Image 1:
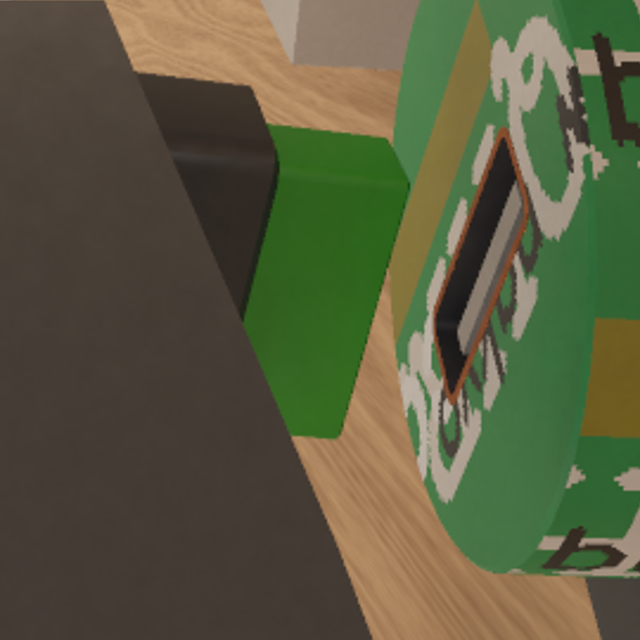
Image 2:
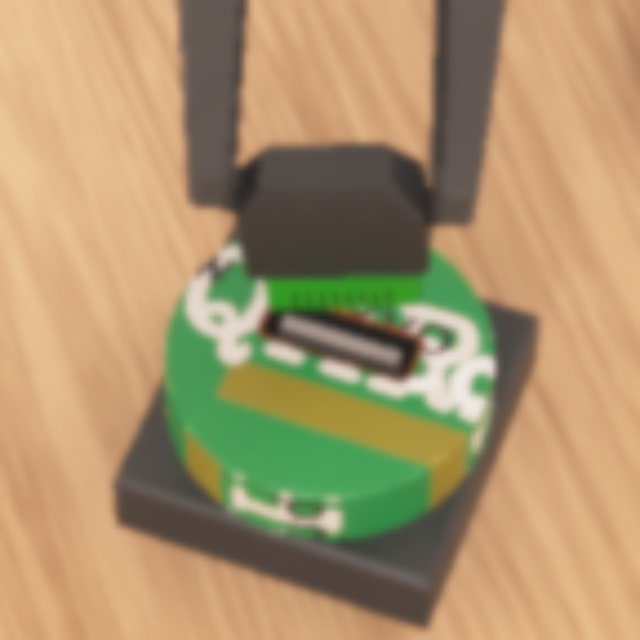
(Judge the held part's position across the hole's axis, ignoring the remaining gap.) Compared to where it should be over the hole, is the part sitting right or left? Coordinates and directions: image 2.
right
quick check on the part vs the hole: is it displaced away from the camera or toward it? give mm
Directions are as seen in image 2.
away from the camera, 2.3 mm
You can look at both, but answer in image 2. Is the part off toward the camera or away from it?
away
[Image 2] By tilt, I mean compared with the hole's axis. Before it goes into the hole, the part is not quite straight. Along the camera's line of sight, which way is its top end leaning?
Away from the camera
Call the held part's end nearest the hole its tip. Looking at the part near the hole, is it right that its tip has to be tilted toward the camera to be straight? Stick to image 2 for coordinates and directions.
No
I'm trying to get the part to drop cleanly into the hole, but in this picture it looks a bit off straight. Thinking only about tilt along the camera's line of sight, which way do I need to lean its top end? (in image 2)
Toward the camera
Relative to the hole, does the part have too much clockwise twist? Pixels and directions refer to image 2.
No.
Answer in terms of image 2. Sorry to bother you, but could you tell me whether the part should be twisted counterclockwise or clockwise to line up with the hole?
Clockwise
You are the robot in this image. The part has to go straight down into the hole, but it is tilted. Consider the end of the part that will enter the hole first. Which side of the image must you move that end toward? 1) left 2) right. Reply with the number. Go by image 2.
1
